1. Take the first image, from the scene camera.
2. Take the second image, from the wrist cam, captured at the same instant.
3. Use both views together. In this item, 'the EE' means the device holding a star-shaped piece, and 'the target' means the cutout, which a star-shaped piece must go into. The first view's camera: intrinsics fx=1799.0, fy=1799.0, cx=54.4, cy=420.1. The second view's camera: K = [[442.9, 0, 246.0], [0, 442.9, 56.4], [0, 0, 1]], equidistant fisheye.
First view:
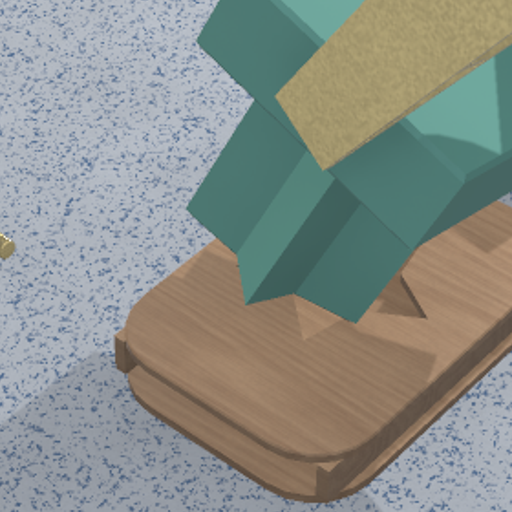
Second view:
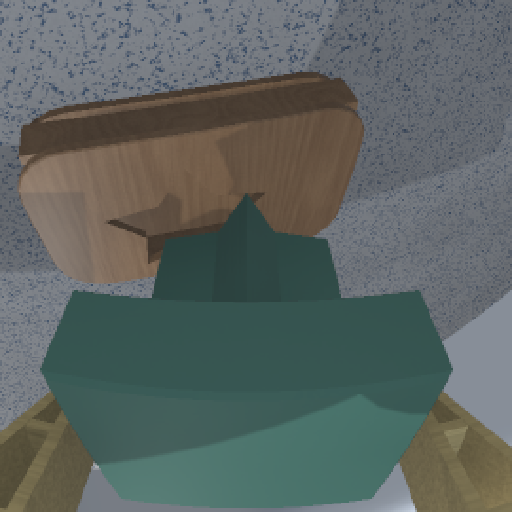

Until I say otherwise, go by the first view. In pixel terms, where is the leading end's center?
(278, 253)
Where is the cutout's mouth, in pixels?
(341, 270)
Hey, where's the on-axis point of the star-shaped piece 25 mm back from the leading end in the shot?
(336, 171)
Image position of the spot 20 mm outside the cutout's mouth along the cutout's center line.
(346, 201)
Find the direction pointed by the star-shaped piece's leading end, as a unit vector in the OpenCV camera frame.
[-0.38, 0.60, 0.70]
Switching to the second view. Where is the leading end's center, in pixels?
(246, 257)
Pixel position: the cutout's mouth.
(188, 223)
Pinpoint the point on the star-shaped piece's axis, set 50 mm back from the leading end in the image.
(246, 416)
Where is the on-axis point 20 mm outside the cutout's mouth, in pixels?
(206, 286)
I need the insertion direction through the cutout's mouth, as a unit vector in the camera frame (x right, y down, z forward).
[-0.30, -0.56, 0.77]
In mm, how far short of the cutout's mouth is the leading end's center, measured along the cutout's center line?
10.7 mm
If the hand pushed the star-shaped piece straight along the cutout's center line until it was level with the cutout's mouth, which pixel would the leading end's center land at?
(235, 226)
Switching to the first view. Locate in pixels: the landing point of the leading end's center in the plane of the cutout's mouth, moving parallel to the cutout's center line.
(277, 289)
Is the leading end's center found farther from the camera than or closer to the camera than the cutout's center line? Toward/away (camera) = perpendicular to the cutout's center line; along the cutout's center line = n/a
closer
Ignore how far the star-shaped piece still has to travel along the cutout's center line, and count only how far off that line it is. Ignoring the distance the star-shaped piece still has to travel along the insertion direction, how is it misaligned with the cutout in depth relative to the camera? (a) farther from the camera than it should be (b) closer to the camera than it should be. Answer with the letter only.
b
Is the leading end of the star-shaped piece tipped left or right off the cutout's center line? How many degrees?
left, 26.5°
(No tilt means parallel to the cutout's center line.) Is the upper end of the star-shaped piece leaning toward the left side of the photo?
No
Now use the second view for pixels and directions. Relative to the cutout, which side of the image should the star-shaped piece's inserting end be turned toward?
Left
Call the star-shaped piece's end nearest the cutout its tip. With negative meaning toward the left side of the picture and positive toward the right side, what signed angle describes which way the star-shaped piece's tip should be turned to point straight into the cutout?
-13.9°
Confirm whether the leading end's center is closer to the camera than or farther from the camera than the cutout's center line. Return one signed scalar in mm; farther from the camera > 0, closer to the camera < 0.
8.8
